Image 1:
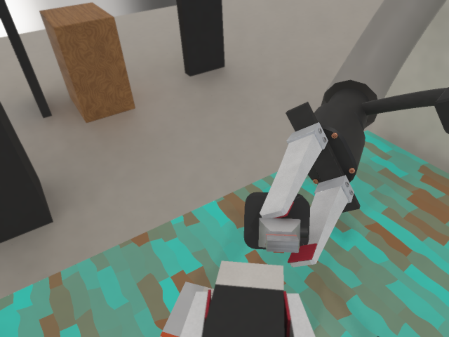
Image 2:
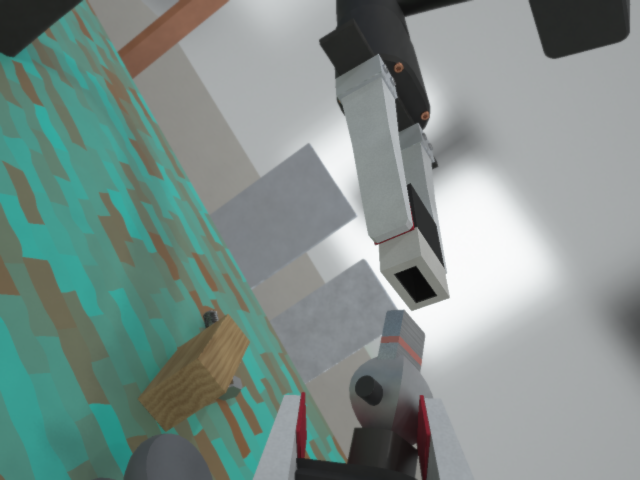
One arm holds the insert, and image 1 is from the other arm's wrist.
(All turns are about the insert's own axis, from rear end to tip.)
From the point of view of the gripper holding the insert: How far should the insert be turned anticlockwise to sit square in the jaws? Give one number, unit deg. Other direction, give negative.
-31
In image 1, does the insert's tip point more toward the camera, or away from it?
toward
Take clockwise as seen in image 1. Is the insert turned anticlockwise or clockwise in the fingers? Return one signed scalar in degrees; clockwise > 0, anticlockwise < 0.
31
